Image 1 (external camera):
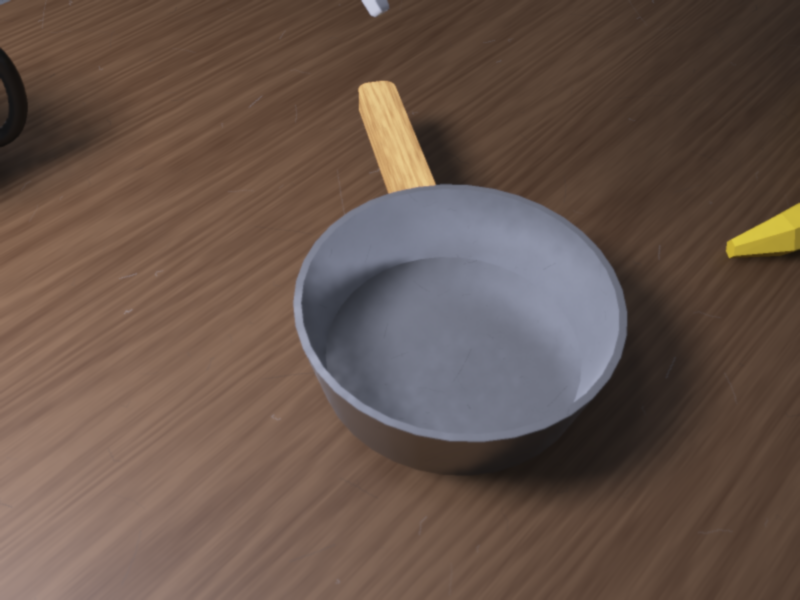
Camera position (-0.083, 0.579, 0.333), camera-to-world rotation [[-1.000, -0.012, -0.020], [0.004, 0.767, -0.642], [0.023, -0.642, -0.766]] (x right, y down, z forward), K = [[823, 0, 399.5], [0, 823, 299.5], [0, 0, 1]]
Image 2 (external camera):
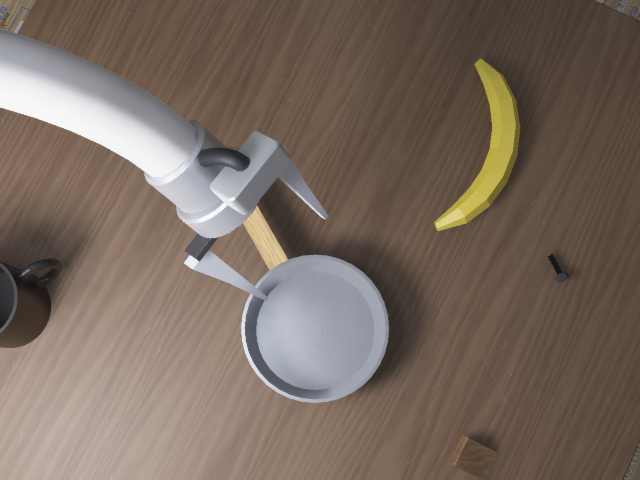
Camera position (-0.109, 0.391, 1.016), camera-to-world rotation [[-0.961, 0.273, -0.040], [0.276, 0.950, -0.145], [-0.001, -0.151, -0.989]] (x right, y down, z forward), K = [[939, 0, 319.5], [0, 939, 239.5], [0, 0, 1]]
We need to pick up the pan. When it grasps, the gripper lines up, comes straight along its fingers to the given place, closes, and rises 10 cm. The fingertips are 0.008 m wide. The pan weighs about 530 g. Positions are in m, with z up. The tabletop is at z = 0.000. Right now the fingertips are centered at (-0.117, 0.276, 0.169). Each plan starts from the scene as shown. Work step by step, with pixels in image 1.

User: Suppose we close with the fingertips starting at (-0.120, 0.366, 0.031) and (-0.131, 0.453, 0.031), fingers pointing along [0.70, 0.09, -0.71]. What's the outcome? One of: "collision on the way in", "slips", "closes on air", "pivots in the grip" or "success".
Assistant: Open fingertips: (464, 369) and (507, 558)
Their height above the table: 0.031 m
Way in: clear.
The fingers overlap it by 0.024 m from their tips.
Width at the pads: 0.007 m
Once gripped, the pads press on it about 5° from head-on.
Weight: about 530 g
Center of mass: (451, 326)
That's more twist than the pads can resist.
Answer: pivots in the grip

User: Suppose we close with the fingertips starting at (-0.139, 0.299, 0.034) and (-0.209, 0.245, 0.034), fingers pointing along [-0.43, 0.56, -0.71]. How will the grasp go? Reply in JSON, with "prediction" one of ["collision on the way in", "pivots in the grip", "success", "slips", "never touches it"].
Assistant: Open fingertips: (496, 256) and (616, 185)
Their height above the table: 0.034 m
Way in: clear.
The fingers overlap it by 0.019 m from their tips.
Width at the pads: 0.005 m
Once gripped, the pads press on it about 15° from head-on.
Weight: about 530 g
Center of mass: (451, 326)
That's more twist than the pads can resist.
Answer: {"prediction": "pivots in the grip"}
